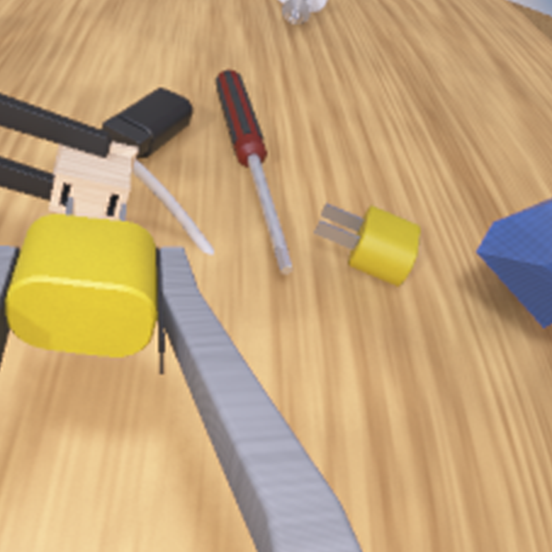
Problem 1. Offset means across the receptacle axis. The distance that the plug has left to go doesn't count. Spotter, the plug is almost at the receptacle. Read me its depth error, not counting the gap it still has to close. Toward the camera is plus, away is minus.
+3.0 mm
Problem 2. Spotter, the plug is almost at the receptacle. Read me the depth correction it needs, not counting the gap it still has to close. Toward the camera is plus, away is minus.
-3.0 mm
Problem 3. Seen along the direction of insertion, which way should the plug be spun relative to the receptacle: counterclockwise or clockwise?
It should be spun clockwise.
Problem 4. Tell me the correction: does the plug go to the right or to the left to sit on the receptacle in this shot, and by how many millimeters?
To the left, 2.4 millimeters
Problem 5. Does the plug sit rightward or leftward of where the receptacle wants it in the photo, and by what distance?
Rightward, 2.4 mm
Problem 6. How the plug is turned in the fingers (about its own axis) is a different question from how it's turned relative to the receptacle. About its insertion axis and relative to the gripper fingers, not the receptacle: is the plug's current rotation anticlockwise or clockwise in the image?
clockwise
